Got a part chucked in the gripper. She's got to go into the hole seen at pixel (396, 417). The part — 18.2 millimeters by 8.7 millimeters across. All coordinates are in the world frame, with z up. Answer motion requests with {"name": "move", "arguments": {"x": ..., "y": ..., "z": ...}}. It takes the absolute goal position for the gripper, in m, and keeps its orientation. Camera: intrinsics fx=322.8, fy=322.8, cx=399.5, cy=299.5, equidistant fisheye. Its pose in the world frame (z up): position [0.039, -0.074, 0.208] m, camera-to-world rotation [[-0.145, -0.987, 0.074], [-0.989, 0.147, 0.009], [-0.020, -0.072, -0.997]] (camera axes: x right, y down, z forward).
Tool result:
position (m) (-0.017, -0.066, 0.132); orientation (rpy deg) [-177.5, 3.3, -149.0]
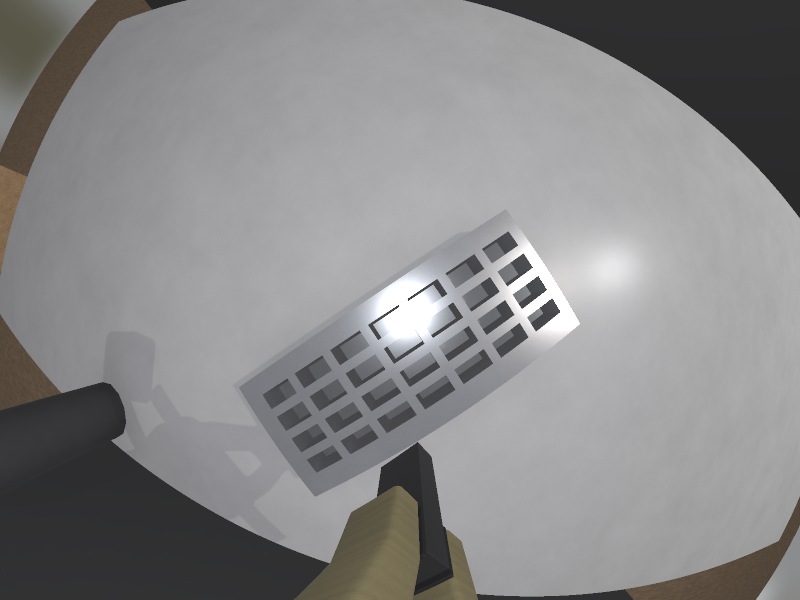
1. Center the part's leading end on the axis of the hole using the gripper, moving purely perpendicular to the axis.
{"name": "move", "arguments": {"x": -0.012, "y": -0.062, "z": 0.132}}

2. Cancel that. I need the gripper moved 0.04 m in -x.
{"name": "move", "arguments": {"x": -0.057, "y": -0.066, "z": 0.132}}
